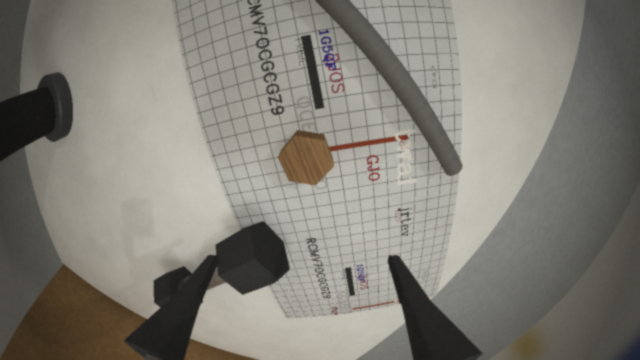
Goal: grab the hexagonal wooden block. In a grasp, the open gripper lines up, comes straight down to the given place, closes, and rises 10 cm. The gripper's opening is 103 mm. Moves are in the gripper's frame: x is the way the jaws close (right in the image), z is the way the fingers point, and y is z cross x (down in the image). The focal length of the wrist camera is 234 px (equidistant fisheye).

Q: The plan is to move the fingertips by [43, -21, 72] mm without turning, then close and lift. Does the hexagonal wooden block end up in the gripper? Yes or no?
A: No

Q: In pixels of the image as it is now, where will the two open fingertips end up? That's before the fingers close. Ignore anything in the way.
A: [294, 175] and [418, 173]

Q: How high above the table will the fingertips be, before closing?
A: 13 mm

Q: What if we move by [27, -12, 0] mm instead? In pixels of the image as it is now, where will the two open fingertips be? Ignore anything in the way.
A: [256, 245] and [434, 239]

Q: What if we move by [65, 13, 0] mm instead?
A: [323, 275] and [469, 260]
